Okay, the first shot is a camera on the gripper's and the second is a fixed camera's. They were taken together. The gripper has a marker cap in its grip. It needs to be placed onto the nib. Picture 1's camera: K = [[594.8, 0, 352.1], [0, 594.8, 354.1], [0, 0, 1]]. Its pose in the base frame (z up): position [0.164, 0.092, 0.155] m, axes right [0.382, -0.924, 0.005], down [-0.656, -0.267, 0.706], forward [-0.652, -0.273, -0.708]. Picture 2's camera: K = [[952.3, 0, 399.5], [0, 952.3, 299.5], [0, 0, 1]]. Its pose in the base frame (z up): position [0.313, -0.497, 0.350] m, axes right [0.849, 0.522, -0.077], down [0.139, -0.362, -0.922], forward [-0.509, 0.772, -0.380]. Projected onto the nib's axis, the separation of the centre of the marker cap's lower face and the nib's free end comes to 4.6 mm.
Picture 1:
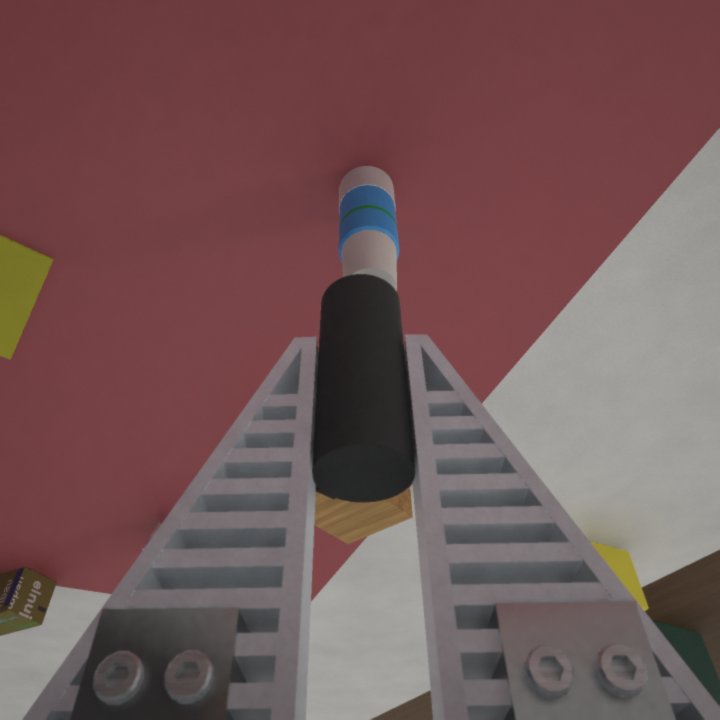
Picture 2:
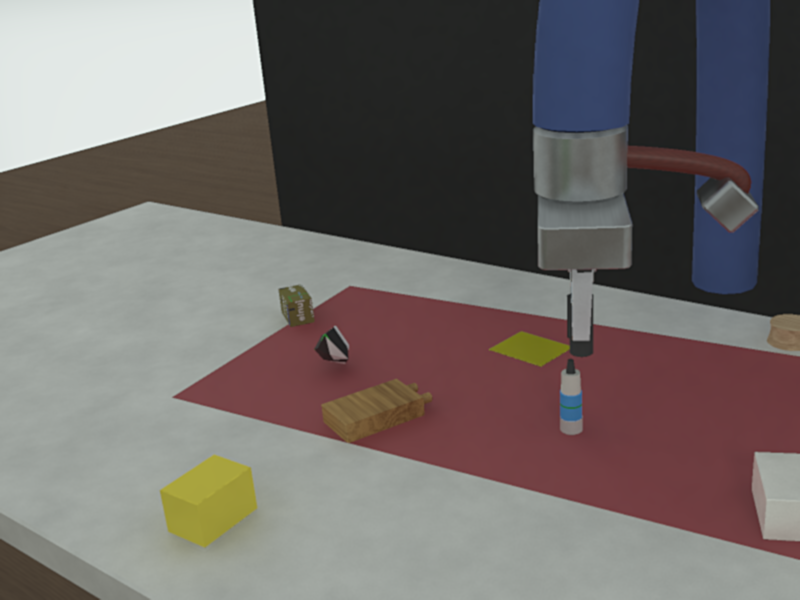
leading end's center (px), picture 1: (360, 304)
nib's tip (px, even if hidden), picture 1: (371, 316)
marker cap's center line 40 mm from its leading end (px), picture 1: (363, 465)
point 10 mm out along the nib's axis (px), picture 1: (372, 347)
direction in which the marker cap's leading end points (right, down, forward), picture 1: [0.00, -0.71, 0.71]
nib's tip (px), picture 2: (570, 359)
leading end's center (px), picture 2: (581, 352)
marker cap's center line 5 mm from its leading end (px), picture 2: (581, 345)
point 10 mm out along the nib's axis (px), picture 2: (570, 346)
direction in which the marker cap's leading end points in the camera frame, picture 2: [0.08, 0.92, 0.38]
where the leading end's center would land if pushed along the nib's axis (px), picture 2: (581, 358)
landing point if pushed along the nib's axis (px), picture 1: (360, 290)

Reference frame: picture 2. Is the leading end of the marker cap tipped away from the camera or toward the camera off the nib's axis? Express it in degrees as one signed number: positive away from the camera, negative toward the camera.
0

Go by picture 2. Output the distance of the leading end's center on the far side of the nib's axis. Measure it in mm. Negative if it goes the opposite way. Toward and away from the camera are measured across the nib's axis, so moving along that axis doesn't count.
3

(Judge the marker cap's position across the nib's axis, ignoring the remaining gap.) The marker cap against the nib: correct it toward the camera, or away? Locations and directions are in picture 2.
toward the camera
